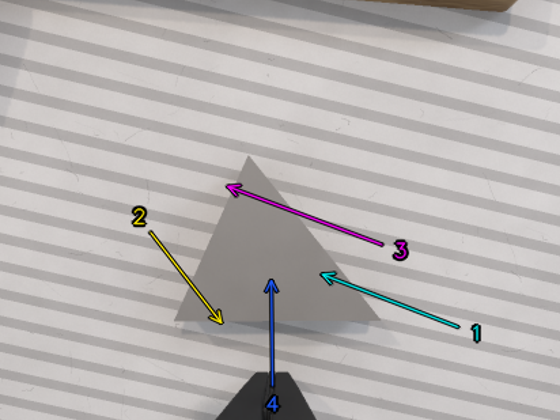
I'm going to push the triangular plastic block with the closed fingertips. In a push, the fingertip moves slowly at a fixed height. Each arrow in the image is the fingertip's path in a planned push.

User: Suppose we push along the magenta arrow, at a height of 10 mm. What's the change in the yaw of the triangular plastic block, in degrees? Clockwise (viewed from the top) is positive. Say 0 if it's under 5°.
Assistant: -24
